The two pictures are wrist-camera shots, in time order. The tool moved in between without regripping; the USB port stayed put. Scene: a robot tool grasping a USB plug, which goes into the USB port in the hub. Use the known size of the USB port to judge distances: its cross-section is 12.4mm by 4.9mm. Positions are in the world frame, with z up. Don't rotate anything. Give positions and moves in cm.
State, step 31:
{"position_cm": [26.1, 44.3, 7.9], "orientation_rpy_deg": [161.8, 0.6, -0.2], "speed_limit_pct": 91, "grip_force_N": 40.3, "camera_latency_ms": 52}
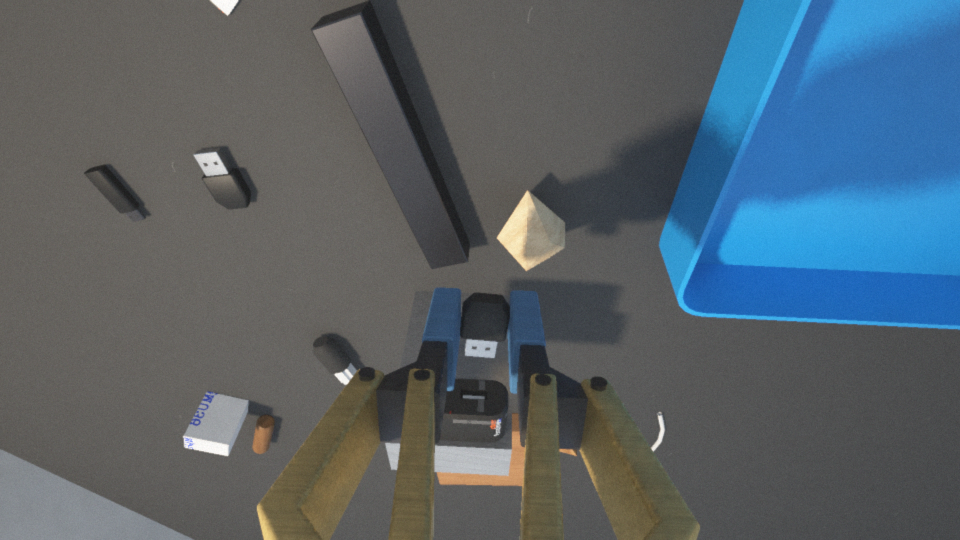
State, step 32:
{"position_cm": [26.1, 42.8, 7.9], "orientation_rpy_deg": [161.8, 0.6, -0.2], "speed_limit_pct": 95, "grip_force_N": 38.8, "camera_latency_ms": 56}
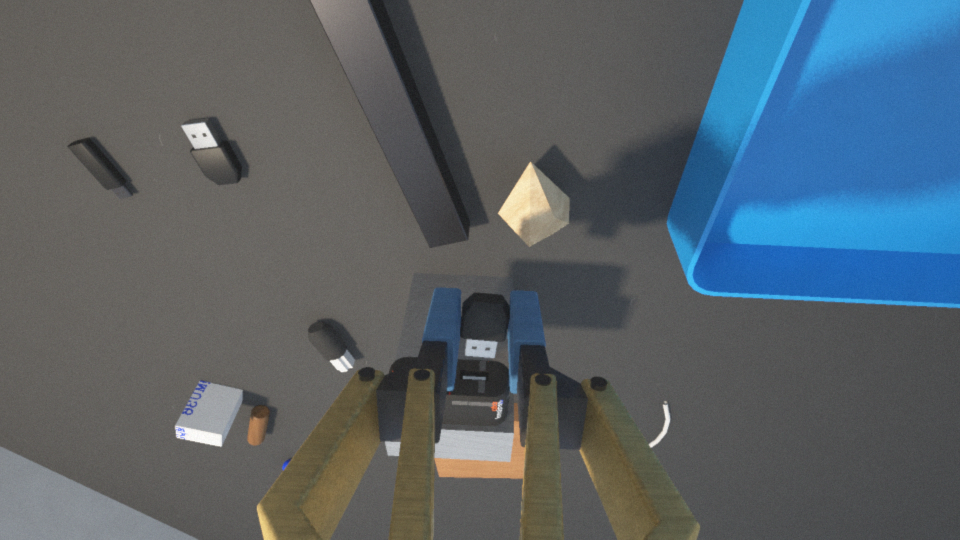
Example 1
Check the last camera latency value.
56 ms
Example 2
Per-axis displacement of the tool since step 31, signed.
[0.0, -1.5, 0.0]
